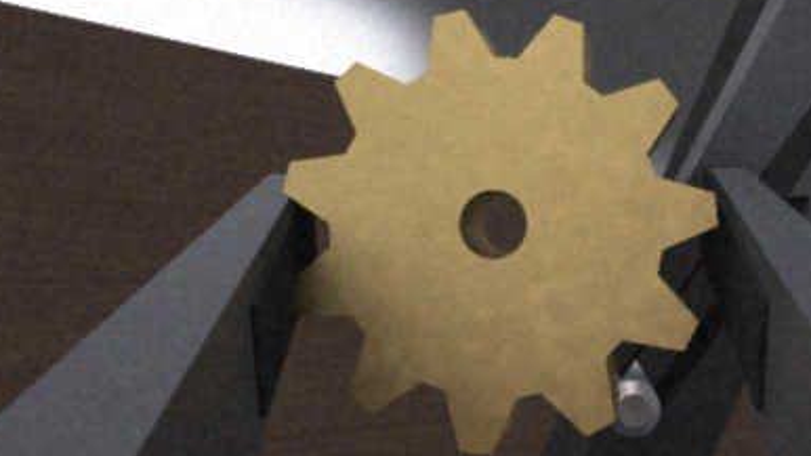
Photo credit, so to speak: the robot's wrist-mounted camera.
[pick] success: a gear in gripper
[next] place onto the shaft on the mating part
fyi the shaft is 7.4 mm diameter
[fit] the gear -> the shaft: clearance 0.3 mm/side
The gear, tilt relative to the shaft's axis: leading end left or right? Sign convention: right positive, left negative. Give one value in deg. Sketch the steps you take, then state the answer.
Leading end at (512, 223)
20 mm back along its center line: (493, 224)
If it were straight, that would be at (507, 225)
The difference has a component of 14.3 px left
At about 8.51 px/mm, that's 14.3 / 8.51 = 1.7 mm
Its back end leans asin(1.7 / 20) = 5° that way, so its leading end points right
Answer: 5

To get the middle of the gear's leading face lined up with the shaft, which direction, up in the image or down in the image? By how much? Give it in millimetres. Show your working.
Leading end at (512, 223), shaft at (633, 410)
Gap along the axis ≈ 4.8 mm
Pushed straight on, it lands at (514, 223)
Its miss has a component of 186.9 px up in the image
Scale that way ≈ 7.52 px/mm
Offset = 186.9 / 7.52 = 24.9 mm
Answer: Down, 24.9 mm
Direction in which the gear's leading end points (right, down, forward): [0.13, 0.16, 0.98]
